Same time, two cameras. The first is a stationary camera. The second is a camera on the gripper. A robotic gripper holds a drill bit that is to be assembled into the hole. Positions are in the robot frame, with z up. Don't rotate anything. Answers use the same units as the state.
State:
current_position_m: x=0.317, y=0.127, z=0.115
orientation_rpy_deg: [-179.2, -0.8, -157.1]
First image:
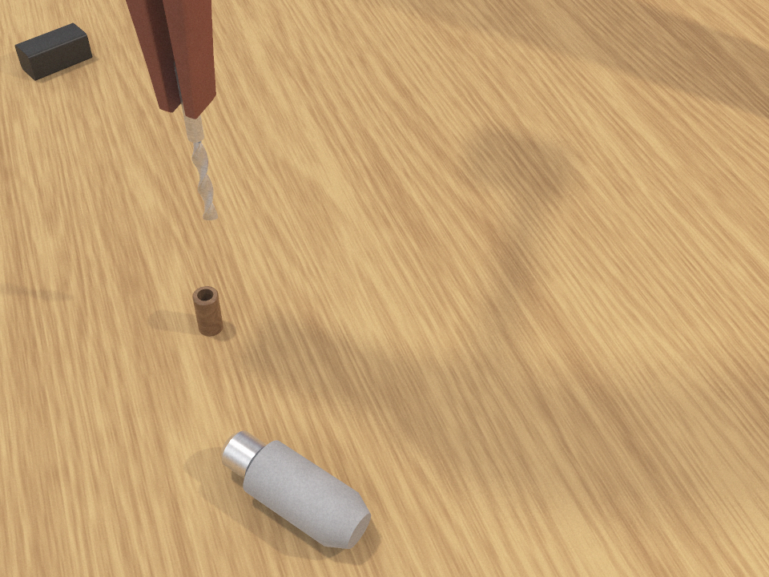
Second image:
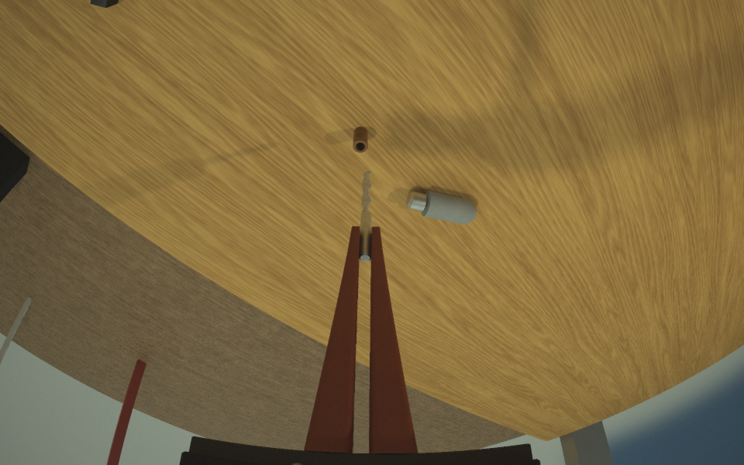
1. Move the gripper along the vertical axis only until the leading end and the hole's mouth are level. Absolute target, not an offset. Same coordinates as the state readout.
x=0.317, y=0.127, z=0.078
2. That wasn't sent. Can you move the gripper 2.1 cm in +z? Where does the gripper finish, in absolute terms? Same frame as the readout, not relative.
x=0.317, y=0.127, z=0.136
